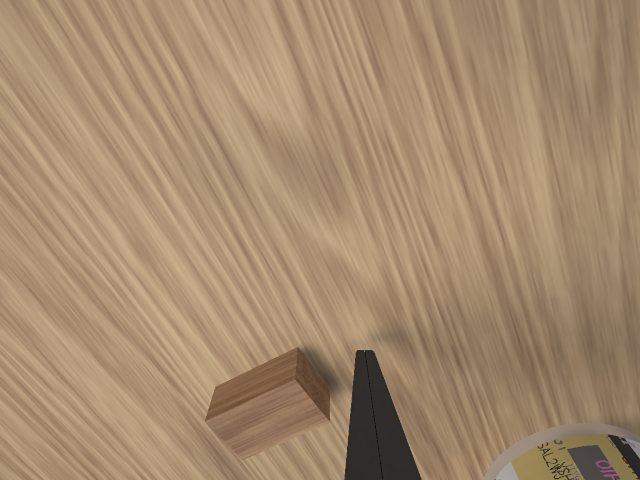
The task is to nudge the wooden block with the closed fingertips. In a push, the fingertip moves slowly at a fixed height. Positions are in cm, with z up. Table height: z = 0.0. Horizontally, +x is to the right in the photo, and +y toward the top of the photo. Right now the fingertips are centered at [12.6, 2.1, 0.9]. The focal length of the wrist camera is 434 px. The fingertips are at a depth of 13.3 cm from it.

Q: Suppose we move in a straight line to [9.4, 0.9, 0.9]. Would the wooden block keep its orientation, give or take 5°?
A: No.

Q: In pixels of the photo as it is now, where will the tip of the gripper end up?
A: [262, 385]

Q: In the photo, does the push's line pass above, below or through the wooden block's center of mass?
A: Above it

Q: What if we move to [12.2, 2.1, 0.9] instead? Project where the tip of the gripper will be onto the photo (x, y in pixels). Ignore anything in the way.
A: [351, 354]

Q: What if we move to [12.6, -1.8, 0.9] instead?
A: [359, 443]

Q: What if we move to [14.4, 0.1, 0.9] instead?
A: [415, 403]
